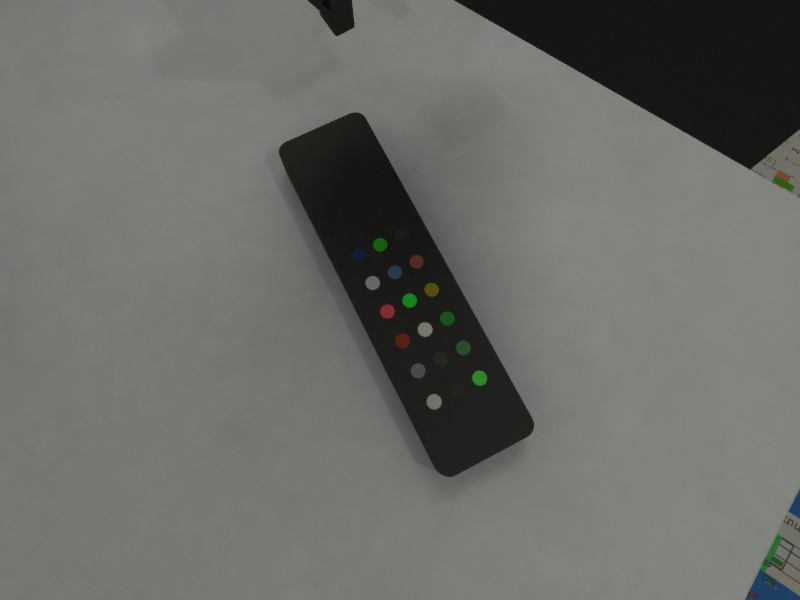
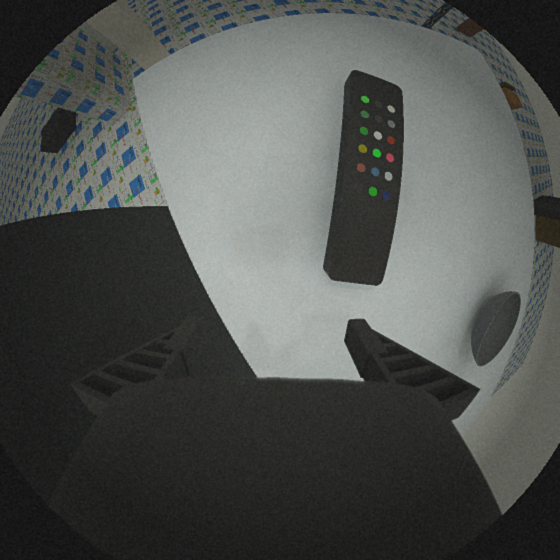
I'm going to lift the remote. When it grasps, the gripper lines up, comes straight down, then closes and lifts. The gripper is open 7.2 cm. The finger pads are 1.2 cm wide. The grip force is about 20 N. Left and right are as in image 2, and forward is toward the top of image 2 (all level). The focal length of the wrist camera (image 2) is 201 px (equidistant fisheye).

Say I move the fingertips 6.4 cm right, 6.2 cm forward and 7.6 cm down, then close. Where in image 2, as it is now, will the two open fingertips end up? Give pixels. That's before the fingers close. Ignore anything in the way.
[312, 205] and [391, 213]

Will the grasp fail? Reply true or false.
false

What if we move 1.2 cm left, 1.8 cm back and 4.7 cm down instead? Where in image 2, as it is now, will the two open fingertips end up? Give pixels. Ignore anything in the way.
[215, 314] and [309, 317]

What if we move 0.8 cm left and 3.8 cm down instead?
[213, 298] and [318, 301]

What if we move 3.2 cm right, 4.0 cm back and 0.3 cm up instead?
[270, 388] and [381, 380]

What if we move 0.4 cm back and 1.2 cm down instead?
[213, 324] and [338, 326]

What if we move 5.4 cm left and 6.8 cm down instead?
[175, 283] and [254, 285]

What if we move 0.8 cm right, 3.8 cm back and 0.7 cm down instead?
[232, 372] and [344, 371]

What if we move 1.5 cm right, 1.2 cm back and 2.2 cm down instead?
[243, 326] and [355, 326]
